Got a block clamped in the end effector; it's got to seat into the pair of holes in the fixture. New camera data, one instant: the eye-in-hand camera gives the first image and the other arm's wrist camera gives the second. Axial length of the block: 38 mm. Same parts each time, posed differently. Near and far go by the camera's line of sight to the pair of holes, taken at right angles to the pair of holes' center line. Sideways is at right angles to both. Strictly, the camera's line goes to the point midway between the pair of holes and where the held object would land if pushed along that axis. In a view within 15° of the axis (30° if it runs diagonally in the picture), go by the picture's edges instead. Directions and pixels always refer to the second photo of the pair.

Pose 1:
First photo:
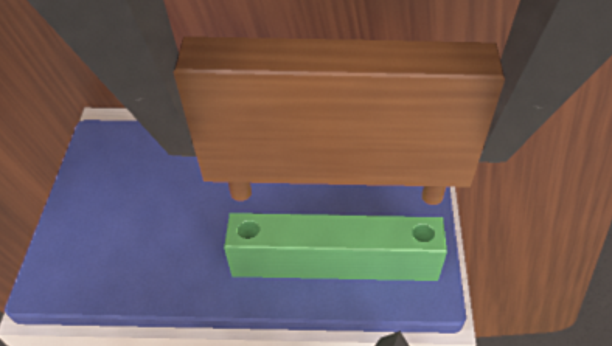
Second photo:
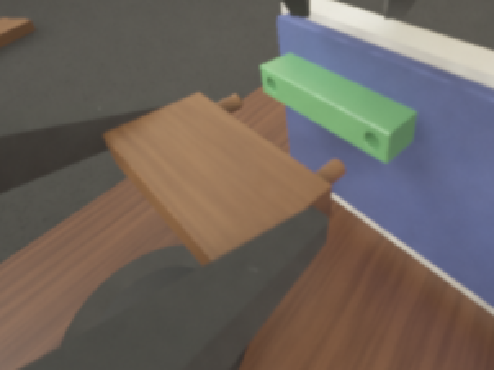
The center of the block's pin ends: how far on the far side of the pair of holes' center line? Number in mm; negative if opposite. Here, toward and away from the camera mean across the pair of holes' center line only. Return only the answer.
0.0
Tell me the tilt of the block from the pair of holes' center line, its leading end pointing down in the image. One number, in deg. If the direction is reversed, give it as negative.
0
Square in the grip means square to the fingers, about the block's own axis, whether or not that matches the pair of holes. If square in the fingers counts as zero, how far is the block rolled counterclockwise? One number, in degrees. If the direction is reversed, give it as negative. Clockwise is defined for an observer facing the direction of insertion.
0
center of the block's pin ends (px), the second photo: (283, 129)
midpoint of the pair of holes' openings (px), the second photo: (316, 109)
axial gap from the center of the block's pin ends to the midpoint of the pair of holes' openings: 13.6 mm

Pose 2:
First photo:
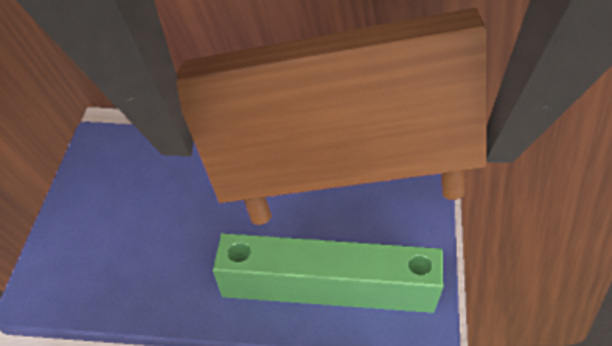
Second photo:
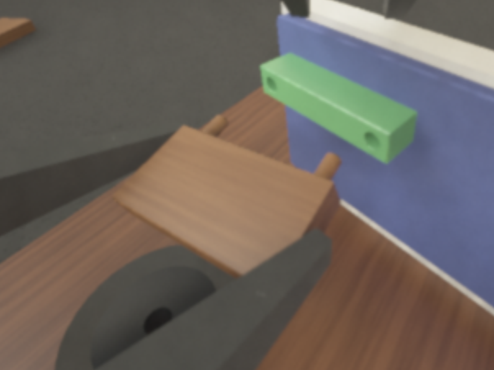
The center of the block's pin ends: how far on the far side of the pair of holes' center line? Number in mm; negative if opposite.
8.2
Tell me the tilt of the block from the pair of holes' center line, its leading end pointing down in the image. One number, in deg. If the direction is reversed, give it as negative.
-19
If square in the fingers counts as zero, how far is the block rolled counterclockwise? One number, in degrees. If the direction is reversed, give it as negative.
-2
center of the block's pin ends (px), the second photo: (274, 136)
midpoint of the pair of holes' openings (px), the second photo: (316, 109)
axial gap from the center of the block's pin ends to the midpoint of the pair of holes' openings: 13.5 mm

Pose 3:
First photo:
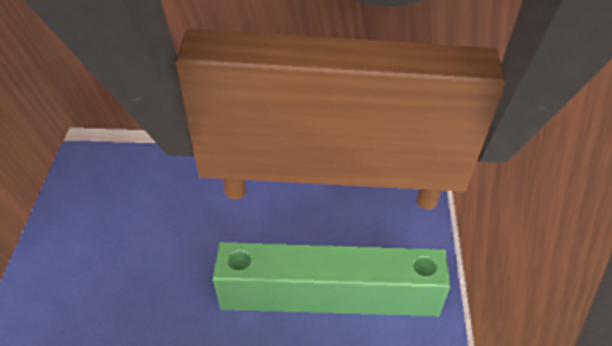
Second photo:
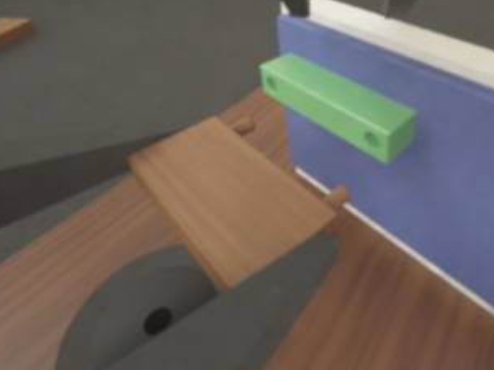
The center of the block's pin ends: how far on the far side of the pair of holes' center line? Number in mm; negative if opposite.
7.4
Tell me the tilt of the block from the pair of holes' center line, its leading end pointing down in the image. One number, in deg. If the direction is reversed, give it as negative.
1
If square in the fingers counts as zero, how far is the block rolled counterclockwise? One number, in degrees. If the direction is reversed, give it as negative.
0
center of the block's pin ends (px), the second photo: (293, 154)
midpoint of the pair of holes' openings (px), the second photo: (316, 109)
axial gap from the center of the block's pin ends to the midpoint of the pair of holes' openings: 11.5 mm

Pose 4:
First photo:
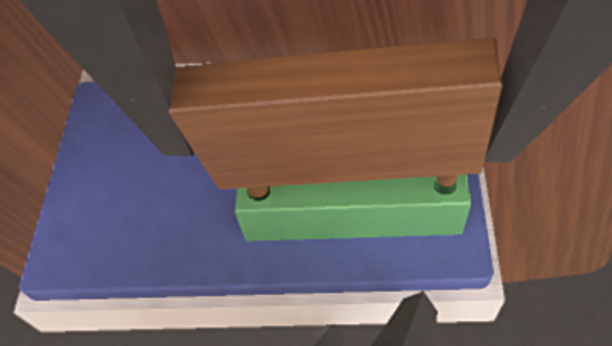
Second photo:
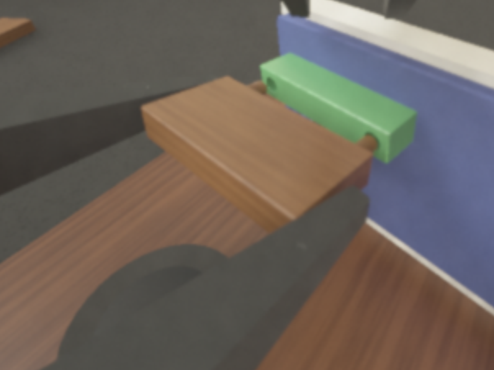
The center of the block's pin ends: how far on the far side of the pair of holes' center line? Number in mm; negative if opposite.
-0.2
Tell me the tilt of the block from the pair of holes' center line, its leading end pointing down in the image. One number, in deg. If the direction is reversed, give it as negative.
2
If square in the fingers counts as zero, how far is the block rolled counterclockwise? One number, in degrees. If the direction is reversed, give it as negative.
1
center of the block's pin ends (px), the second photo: (312, 112)
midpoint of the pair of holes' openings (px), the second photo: (316, 109)
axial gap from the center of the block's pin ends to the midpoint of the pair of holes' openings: 2.1 mm
